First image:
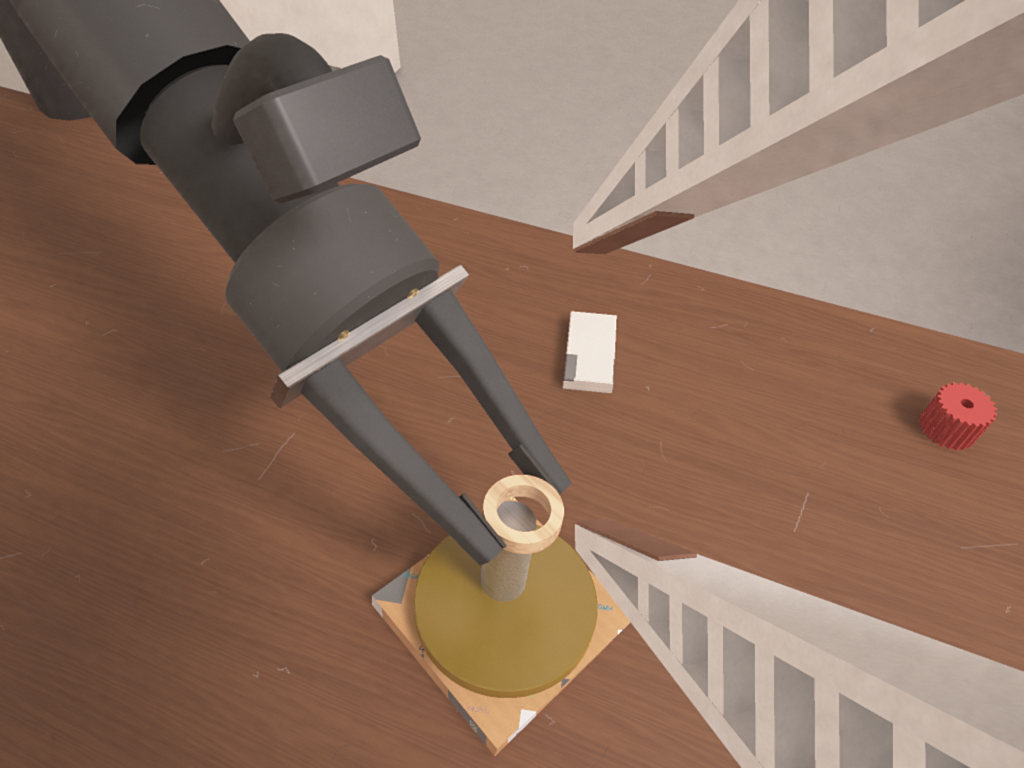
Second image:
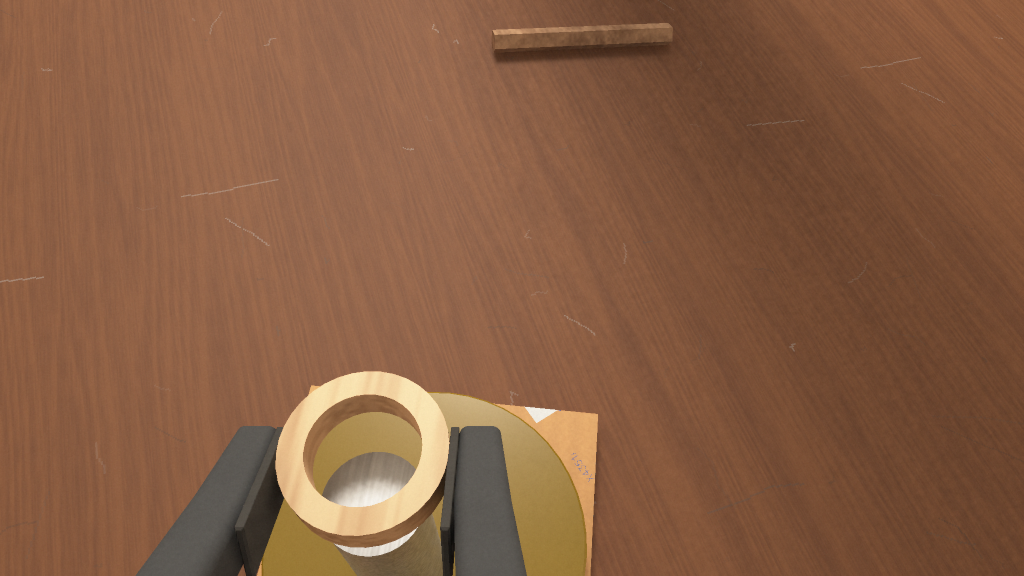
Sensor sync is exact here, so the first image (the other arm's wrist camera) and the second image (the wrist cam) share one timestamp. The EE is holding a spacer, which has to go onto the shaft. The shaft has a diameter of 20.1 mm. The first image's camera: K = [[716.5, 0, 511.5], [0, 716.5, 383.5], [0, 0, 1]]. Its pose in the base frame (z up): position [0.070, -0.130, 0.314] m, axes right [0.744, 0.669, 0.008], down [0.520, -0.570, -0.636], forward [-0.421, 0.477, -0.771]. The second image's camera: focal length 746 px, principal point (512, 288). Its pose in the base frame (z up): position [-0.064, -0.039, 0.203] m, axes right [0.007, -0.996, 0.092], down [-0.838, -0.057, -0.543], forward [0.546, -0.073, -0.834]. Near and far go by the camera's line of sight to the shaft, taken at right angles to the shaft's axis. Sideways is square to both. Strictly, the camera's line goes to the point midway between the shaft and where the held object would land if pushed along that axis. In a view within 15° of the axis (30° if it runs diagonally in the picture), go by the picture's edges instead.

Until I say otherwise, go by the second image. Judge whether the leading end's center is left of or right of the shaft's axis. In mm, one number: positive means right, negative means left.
2
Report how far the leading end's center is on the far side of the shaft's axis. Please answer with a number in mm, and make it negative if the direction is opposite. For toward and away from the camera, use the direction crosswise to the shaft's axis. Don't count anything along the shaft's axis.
4
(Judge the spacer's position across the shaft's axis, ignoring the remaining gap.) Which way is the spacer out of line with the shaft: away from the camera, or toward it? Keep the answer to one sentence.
It is out of line away from the camera.
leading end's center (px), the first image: (522, 519)
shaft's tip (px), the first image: (511, 521)
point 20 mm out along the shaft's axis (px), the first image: (515, 493)
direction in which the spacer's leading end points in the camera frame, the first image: [-0.08, 0.68, 0.73]
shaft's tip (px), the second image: (373, 502)
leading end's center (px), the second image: (369, 464)
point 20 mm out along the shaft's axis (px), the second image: (354, 464)
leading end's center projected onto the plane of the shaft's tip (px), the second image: (375, 477)
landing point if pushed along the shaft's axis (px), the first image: (520, 529)
